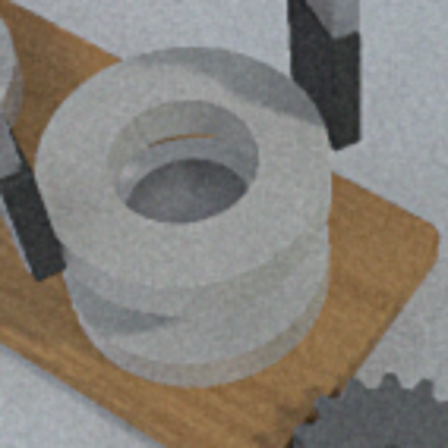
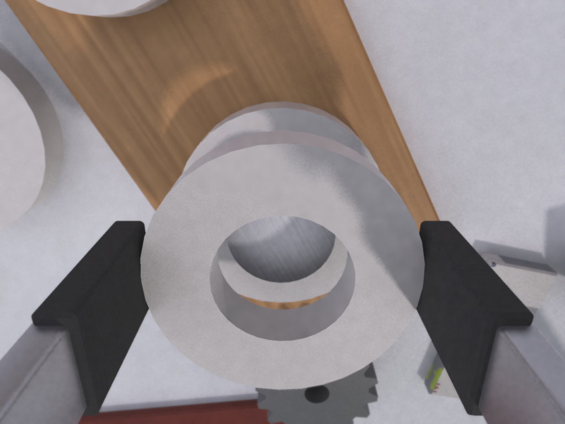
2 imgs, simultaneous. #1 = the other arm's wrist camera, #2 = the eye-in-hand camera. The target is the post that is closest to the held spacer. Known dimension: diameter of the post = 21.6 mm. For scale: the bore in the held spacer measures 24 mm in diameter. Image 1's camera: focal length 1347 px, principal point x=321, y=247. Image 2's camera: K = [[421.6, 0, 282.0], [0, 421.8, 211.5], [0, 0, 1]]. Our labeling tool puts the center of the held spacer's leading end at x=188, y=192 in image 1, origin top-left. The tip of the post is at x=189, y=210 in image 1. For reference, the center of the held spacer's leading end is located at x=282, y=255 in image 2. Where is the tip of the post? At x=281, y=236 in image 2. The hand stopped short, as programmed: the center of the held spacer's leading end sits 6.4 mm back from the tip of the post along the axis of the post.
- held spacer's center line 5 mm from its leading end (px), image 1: x=185, y=175
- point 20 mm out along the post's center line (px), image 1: x=175, y=140
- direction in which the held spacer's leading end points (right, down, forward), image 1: [0.02, 0.53, 0.85]
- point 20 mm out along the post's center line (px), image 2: x=280, y=293
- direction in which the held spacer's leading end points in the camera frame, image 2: [0.00, -0.39, 0.92]
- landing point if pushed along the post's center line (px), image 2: x=282, y=239
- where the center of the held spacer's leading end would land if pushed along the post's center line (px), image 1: x=192, y=214

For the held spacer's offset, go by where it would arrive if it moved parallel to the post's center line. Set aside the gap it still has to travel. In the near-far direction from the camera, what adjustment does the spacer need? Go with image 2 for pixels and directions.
Move it nearer the camera.

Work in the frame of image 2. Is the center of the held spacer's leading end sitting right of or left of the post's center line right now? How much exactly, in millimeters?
0 mm

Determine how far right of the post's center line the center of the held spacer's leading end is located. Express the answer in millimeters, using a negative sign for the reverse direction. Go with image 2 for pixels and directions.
0

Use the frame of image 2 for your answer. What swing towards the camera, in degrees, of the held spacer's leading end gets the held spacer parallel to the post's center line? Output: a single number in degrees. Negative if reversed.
0
